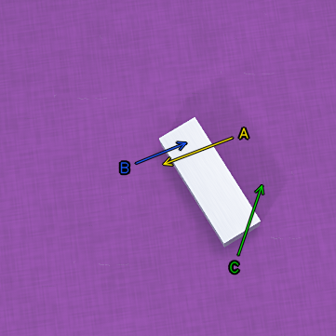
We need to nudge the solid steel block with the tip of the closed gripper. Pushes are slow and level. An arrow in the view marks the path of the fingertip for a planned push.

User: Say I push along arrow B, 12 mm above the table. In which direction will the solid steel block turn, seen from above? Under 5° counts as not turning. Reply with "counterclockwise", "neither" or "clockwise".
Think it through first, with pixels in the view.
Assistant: The push goes from (136, 163) to (185, 143).
In the view, it goes mostly right.
The center of mass is at (209, 182).
The push's line passes above the center of mass.
Pushing right, above the center of mass, turns it clockwise.
Answer: clockwise
